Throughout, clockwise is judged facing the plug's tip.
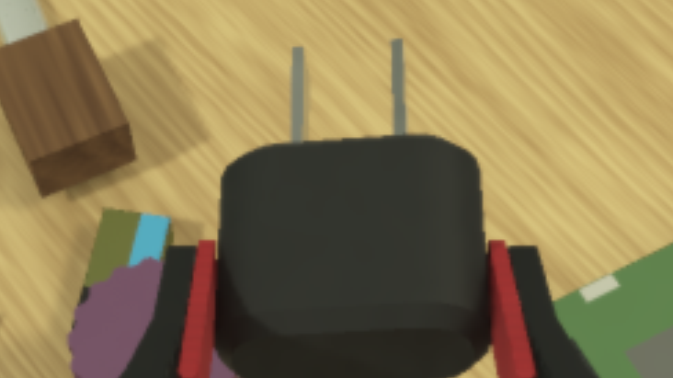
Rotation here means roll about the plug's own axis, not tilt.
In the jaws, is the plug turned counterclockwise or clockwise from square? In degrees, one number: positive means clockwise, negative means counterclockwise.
7

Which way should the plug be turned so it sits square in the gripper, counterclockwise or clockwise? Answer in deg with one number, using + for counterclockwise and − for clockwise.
7
